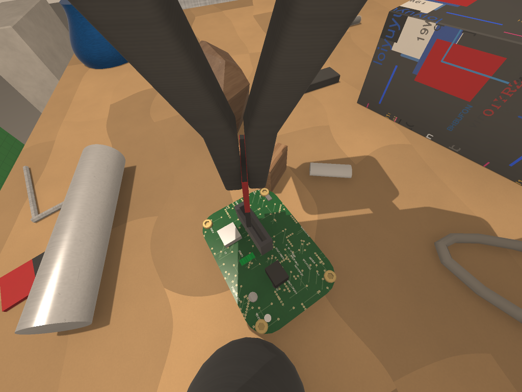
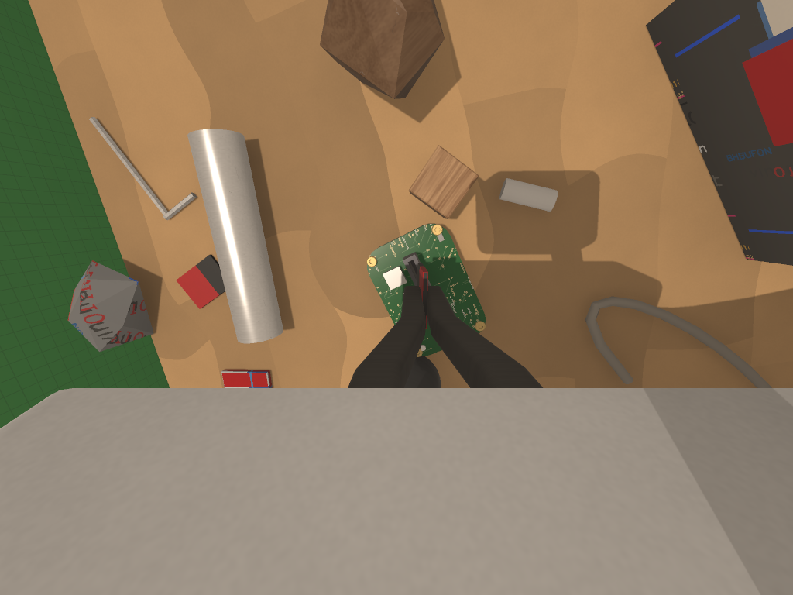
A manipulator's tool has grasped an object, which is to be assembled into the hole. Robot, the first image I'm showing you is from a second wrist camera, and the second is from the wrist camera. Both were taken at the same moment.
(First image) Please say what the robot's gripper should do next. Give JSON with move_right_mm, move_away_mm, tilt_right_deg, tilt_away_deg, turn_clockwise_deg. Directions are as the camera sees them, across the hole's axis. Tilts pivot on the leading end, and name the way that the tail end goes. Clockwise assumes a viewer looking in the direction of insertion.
{"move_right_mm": 0.4, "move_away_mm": -0.8, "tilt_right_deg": -4, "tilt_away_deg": -1, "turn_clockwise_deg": -26}
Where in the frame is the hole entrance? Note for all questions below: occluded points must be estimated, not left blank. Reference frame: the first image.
x=252, y=222
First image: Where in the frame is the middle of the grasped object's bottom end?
x=247, y=205
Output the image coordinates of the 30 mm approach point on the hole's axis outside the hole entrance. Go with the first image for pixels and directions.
x=245, y=191
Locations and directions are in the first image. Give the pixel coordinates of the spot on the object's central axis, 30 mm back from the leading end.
x=243, y=160
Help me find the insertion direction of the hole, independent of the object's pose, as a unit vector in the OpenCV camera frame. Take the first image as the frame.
[0.06, 0.53, 0.85]
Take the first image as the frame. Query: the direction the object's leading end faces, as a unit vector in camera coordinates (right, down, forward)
[0.00, 0.57, 0.82]
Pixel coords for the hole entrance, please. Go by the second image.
x=420, y=281
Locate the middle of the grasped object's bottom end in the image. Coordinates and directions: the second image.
x=419, y=286
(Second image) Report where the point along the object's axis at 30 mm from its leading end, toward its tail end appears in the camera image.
x=424, y=300
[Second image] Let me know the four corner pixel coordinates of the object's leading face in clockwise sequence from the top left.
x=417, y=262, x=421, y=262, x=420, y=309, x=416, y=309
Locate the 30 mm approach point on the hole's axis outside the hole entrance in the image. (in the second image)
x=420, y=294
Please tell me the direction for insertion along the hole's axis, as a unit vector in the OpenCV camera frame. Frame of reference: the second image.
[0.07, -0.26, 0.96]
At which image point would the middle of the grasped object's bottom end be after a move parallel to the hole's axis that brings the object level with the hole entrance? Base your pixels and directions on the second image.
x=419, y=279
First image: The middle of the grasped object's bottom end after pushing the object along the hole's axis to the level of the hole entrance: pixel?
x=251, y=221
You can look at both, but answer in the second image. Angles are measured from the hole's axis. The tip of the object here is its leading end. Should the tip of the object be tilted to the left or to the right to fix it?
The tip should be tilted to the right.
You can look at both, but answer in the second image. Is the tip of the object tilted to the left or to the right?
The tip is tilted to the left.
